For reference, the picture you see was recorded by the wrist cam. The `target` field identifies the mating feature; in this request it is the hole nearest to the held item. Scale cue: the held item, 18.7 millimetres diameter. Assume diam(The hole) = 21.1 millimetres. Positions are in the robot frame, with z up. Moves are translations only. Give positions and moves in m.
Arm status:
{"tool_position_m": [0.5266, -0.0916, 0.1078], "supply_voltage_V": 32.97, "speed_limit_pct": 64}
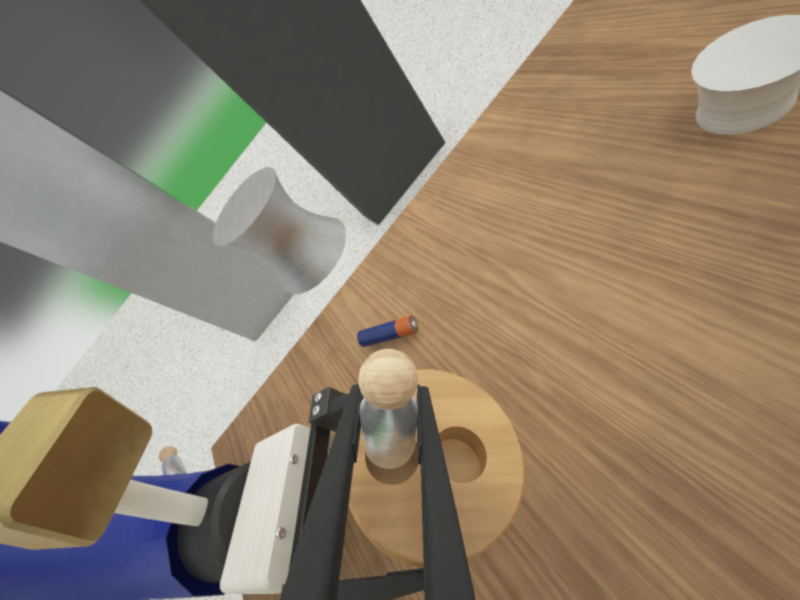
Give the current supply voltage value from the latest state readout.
32.97 V
